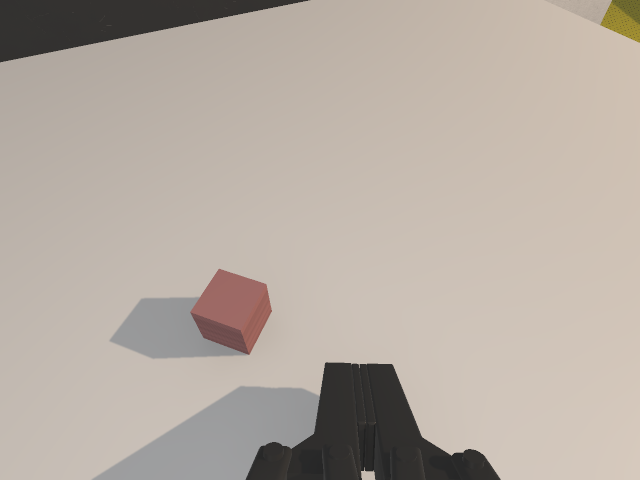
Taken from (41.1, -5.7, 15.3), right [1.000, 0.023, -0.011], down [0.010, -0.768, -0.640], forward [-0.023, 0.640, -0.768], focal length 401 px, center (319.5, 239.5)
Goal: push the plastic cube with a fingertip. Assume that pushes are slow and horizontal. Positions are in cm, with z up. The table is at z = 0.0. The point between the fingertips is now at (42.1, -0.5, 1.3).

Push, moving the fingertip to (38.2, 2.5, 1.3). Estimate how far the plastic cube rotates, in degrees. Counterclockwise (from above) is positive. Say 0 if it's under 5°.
16
